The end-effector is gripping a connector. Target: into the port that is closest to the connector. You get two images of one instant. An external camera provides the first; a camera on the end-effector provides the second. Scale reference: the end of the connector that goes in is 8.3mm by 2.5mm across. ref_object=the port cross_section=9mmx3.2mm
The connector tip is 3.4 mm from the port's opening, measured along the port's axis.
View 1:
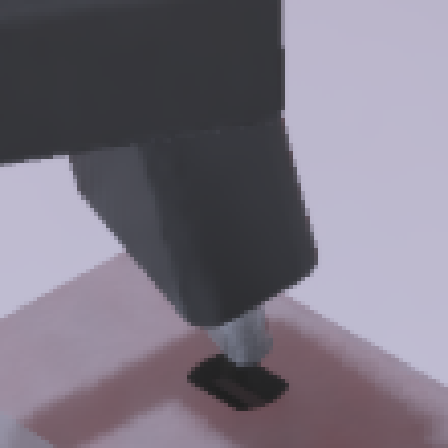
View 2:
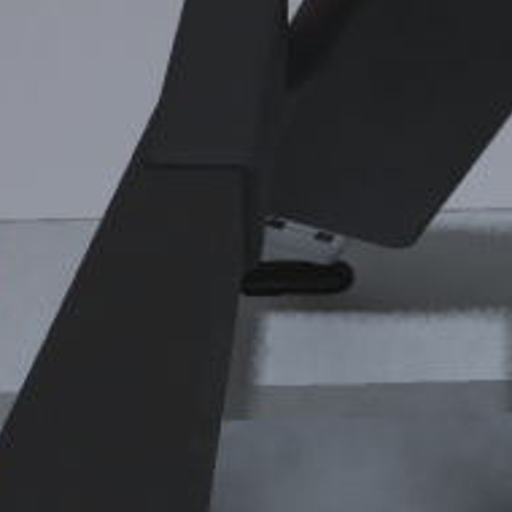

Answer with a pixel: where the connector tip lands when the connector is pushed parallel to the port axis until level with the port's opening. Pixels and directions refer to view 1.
(244, 372)
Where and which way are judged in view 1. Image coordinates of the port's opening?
(237, 381)
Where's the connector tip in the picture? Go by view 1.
(222, 318)
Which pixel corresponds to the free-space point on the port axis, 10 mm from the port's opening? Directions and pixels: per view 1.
(171, 217)
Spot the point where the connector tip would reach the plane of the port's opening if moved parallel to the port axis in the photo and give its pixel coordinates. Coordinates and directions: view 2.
(286, 270)
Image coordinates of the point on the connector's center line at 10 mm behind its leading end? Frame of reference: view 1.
(188, 188)
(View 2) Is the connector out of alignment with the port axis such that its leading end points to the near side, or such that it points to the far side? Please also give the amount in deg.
Far side, 4 deg
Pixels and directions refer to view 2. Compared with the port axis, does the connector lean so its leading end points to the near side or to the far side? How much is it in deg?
Far side, 4 deg
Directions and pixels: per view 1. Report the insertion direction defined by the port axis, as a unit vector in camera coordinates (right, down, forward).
[0.39, 0.79, 0.47]
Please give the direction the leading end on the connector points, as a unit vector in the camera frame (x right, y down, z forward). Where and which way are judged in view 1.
[0.26, 0.56, 0.79]
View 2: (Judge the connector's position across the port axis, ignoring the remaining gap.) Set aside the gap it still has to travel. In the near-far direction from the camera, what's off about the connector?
It's too far from the camera.
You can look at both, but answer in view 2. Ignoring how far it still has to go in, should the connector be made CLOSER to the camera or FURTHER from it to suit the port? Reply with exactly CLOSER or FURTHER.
CLOSER
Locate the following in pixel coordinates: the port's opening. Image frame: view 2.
(293, 277)
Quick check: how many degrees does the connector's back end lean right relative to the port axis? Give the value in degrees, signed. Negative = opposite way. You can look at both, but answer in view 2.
24
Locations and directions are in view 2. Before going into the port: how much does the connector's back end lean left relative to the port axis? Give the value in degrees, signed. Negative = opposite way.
-24
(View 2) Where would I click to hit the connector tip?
(284, 241)
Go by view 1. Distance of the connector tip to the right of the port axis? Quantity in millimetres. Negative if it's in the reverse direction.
0.5
